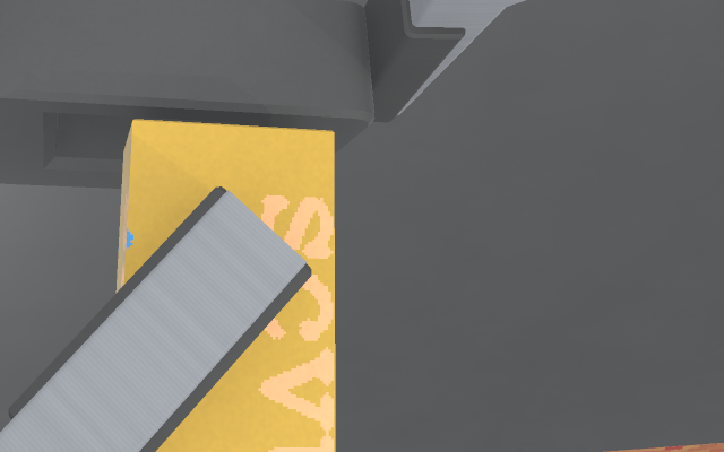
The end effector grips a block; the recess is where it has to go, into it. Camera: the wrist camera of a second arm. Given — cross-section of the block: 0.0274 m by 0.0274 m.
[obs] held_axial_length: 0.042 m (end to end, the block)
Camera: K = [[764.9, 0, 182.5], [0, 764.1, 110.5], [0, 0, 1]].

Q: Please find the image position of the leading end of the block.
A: (218, 141)
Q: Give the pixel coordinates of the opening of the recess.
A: (138, 148)
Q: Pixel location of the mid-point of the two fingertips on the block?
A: (255, 242)
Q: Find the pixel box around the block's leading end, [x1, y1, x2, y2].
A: [123, 118, 334, 158]
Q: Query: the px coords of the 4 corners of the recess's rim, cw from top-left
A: (56, 117), (236, 126), (202, 173), (54, 166)
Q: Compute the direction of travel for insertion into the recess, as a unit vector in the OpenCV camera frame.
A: [0.00, -0.94, 0.34]
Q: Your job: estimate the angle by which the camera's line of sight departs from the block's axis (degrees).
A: 80.2°
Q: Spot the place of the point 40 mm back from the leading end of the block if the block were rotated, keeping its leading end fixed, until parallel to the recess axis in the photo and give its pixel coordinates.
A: (222, 426)
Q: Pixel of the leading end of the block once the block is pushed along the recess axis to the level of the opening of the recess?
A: (217, 118)
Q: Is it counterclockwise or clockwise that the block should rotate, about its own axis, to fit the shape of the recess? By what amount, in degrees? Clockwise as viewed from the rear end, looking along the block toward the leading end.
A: Clockwise, 2.5°
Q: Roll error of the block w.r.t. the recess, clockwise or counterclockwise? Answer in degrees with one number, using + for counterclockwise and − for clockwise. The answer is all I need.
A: 2.5
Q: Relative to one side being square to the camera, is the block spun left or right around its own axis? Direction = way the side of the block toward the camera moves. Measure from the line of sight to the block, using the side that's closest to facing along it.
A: Right
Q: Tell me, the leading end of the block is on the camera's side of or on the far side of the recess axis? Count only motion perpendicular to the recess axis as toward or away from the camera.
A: Camera's side
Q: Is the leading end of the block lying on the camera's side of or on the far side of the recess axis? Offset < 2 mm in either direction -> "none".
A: Camera's side
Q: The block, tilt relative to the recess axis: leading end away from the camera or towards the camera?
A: Towards
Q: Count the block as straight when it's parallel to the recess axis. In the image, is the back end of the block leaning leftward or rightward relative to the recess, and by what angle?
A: Leftward, 2.0°
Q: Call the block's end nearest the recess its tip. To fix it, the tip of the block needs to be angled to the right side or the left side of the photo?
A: It needs to be angled to the left side.
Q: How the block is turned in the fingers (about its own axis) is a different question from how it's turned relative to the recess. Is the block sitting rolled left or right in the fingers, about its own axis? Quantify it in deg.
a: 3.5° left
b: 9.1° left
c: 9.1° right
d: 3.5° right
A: c
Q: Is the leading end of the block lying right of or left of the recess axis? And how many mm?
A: Right, 12.9 mm
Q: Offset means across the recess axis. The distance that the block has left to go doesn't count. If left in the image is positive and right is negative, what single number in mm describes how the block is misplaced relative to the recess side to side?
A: -12.9 mm
